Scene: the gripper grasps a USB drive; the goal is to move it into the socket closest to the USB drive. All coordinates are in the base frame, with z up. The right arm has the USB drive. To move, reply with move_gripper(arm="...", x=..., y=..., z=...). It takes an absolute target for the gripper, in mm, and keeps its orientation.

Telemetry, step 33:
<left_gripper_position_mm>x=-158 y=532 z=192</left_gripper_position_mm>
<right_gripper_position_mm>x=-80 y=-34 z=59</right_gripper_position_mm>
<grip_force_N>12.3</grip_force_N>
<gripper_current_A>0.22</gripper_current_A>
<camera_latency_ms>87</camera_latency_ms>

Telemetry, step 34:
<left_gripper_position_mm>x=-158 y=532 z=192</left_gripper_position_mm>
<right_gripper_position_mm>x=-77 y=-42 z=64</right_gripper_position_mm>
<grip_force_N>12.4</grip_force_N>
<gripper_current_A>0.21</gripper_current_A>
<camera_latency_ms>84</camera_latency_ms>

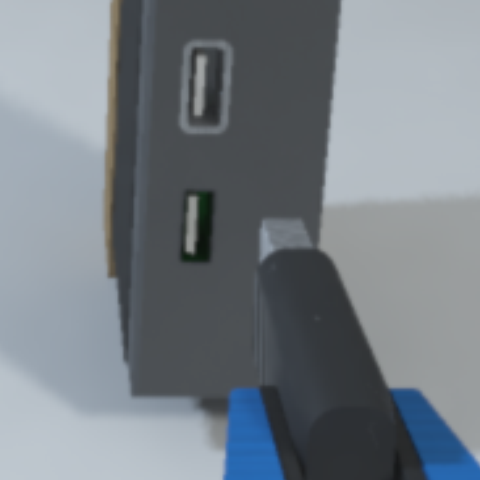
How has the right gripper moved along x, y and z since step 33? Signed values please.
x=3 y=-8 z=5
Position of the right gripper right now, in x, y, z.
x=-77 y=-42 z=64
